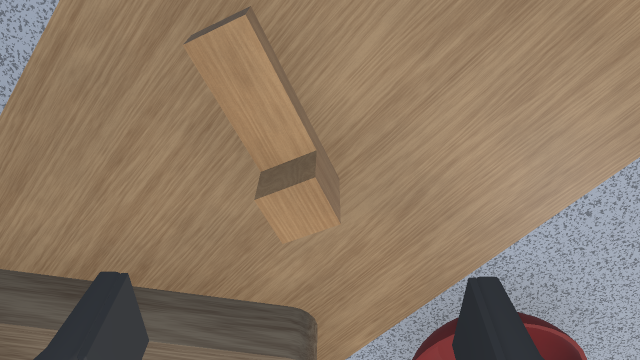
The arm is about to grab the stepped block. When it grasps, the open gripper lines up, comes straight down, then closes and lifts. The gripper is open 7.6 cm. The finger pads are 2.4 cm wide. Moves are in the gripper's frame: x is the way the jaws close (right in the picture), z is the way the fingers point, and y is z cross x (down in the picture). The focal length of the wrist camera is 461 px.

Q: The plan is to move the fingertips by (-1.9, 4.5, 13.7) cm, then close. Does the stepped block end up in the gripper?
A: Yes
